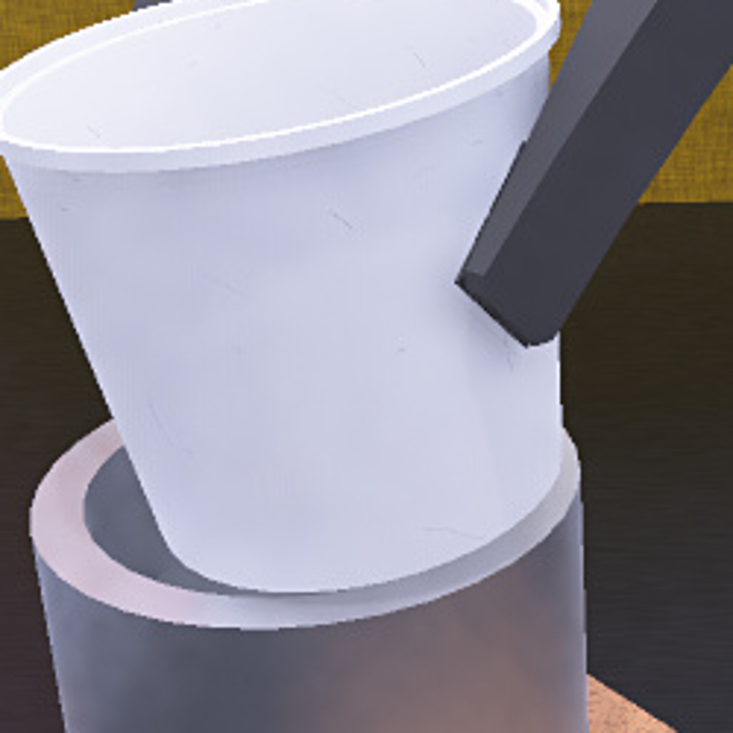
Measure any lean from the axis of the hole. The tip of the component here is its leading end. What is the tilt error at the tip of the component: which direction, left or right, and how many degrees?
Right, 6°
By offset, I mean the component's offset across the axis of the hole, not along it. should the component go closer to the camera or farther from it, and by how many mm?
farther from the camera, 7 mm
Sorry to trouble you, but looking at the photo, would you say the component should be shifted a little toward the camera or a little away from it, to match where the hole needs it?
away
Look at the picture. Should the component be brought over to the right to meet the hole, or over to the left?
left
